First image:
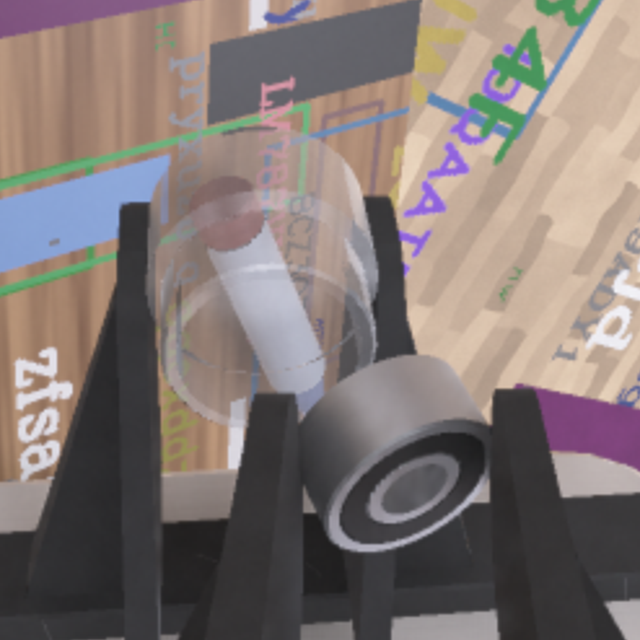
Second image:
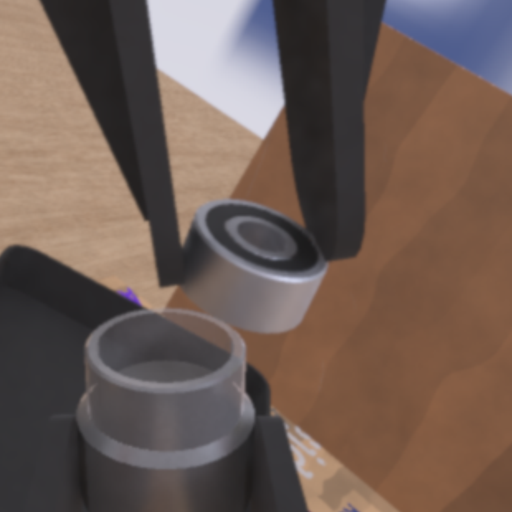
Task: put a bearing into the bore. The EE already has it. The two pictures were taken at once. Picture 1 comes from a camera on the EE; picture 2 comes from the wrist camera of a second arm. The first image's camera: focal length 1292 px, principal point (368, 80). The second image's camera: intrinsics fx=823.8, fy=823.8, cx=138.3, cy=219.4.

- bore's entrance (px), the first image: (269, 353)
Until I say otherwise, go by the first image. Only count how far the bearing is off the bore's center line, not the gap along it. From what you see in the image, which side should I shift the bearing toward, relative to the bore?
The left
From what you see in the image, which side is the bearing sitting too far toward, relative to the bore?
The right
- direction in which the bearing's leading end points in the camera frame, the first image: [-0.41, -0.57, 0.71]
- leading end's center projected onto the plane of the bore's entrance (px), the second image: (237, 348)
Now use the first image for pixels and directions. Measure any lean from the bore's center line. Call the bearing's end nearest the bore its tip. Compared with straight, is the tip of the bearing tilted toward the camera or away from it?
The tip is tilted 10° toward the camera.
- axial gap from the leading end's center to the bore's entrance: 8.8 mm
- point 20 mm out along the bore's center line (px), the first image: (284, 514)
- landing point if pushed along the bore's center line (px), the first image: (365, 356)
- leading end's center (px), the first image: (377, 421)
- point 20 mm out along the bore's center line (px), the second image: (164, 202)
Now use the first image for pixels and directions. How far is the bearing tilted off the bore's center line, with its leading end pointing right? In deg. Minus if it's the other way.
-17
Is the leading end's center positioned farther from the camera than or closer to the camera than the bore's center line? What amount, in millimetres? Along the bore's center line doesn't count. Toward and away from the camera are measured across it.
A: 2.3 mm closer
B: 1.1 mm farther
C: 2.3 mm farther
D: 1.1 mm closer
C
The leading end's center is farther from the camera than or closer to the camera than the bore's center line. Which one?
farther
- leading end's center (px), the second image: (239, 287)
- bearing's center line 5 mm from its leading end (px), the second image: (253, 255)
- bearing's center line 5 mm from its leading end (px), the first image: (400, 463)
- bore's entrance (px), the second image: (164, 344)
